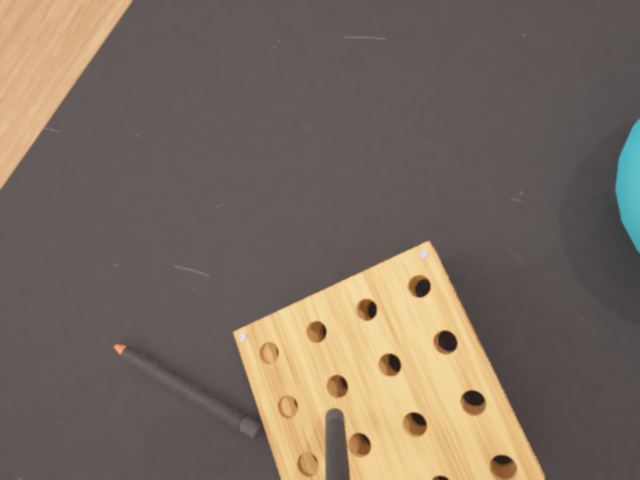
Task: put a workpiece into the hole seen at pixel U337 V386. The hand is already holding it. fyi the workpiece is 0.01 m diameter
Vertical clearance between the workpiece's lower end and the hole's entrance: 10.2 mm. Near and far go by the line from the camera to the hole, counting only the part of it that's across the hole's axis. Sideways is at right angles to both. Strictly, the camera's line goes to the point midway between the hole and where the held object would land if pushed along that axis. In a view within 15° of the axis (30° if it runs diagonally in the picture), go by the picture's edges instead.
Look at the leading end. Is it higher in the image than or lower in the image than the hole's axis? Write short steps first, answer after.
Leading end at (334, 416), hole at (337, 386)
Gap along the axis ≈ 10.2 mm
Pushed straight in, it lands at (340, 413)
Its miss has a component of 24.8 px toward the bottom of the picture
Scale that way ≈ 1.94 px/mm
Offset = 24.8 / 1.94 = 12.8 mm
Answer: lower

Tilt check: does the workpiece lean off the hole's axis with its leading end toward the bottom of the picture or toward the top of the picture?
up

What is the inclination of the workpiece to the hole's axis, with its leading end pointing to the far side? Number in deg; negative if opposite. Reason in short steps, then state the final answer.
Leading end at (334, 416)
50 mm back along its center line: (337, 465)
If it were straight, that would be at (298, 439)
The difference has a component of 20.6 px to the near side
At about 2.26 px/mm, that's 20.6 / 2.26 = 9.1 mm
Its tail end leans asin(9.1 / 50) = 10° that way, so its leading end points to the far side
Answer: 10
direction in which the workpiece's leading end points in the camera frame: [0.00, -0.01, 1.00]
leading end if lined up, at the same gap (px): (331, 389)
